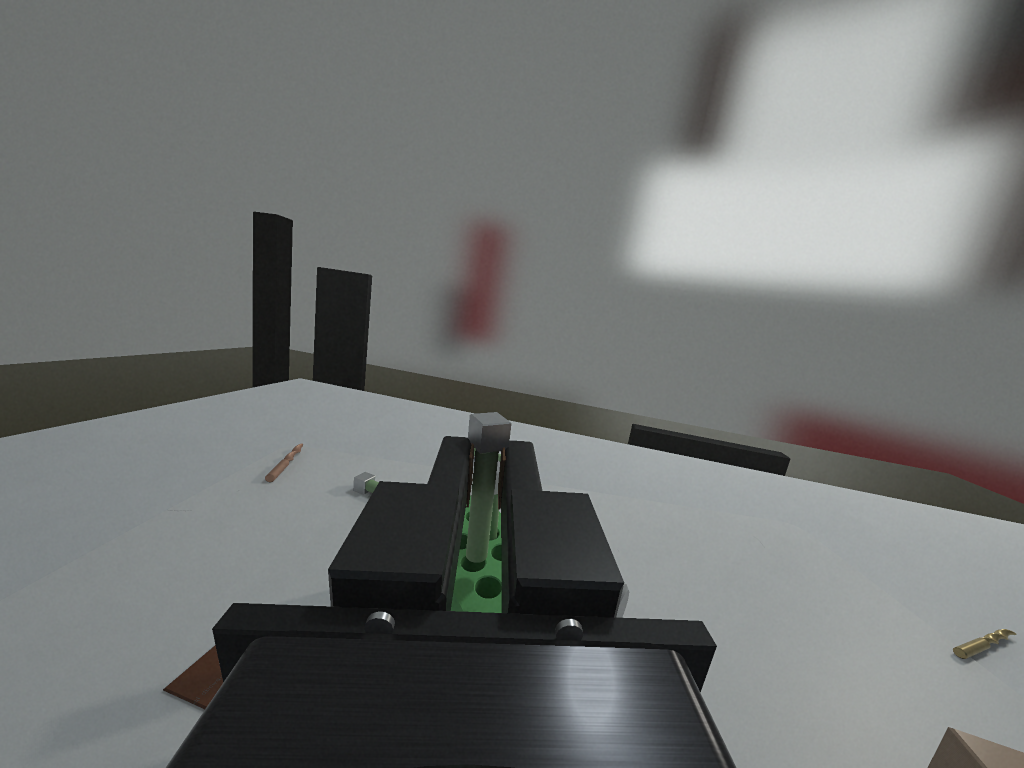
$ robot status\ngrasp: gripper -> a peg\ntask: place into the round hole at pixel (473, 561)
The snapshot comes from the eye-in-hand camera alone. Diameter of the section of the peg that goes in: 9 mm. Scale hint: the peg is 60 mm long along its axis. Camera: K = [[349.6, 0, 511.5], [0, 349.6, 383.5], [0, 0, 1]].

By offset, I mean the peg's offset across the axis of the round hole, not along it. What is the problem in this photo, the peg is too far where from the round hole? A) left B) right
B

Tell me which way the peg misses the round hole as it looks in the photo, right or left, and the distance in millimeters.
Right, 1.3 millimeters

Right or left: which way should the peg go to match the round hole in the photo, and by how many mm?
Left, 1.3 mm

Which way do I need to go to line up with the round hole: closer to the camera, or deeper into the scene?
Deeper into the scene.

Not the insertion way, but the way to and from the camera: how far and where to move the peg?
8.2 mm farther from the camera
